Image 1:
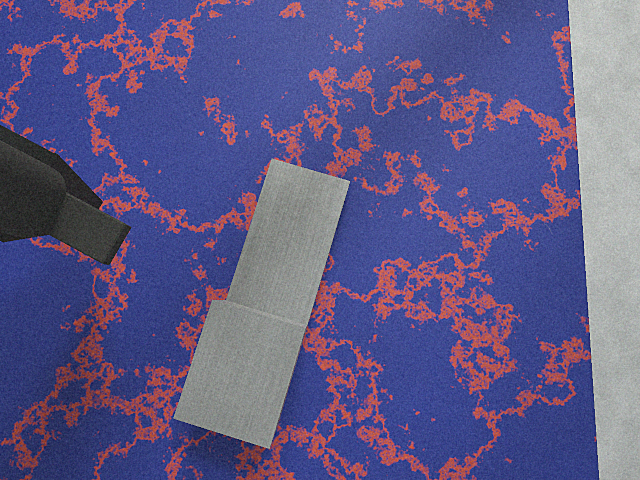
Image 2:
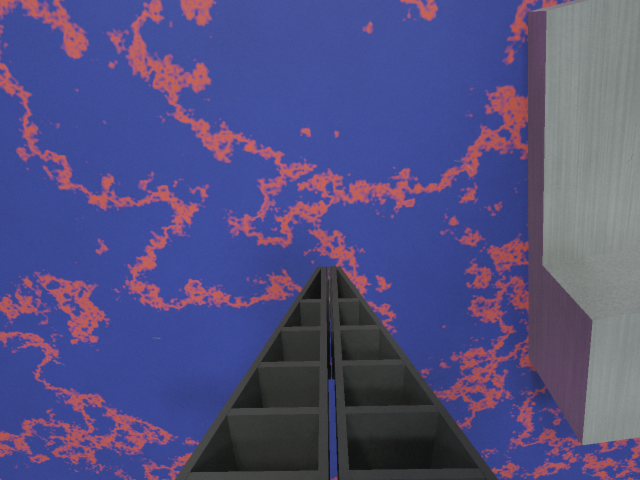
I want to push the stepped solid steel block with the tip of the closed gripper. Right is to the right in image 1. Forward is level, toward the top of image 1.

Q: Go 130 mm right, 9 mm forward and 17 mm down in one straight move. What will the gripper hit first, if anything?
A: Nothing
